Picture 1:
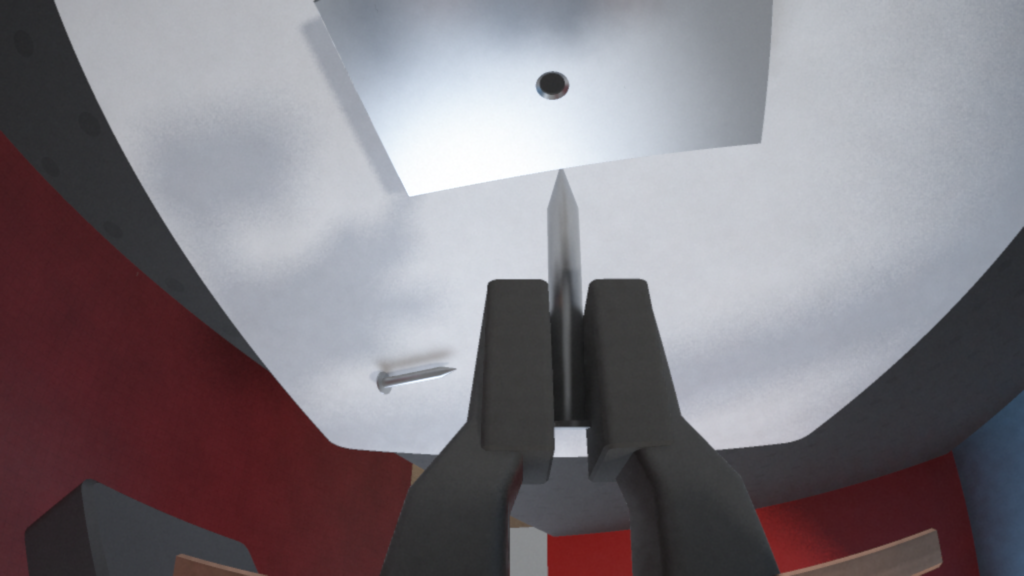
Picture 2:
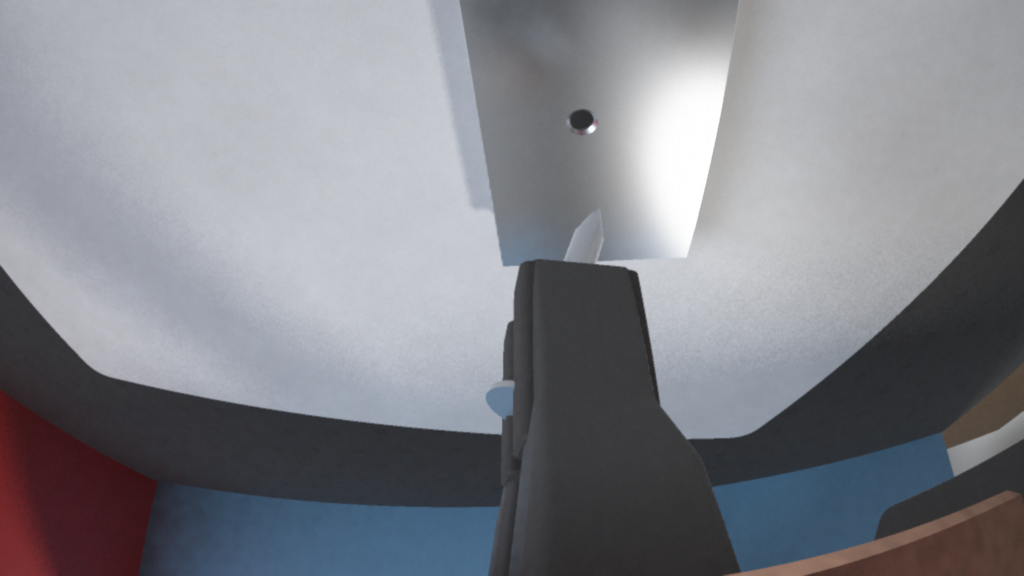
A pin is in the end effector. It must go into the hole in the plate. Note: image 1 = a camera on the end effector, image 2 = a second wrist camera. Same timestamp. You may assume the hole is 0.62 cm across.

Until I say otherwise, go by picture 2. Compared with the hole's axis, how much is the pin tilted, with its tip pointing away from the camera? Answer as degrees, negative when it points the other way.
+8

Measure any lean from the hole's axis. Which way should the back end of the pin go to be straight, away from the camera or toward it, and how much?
Away from the camera, 8 degrees.

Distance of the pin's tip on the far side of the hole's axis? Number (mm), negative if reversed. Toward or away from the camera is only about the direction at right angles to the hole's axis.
0
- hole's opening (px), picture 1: [552, 85]
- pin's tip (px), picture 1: [561, 169]
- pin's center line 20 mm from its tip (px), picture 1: [564, 269]
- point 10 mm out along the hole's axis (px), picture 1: [555, 107]
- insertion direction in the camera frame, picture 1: [0.01, -0.79, 0.61]
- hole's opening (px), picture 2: [582, 122]
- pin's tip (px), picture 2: [597, 209]
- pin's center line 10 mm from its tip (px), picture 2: [587, 241]
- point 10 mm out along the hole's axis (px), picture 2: [586, 145]
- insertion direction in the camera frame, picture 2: [0.01, -0.79, 0.61]
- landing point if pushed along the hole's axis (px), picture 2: [582, 121]
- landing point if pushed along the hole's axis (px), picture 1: [552, 85]
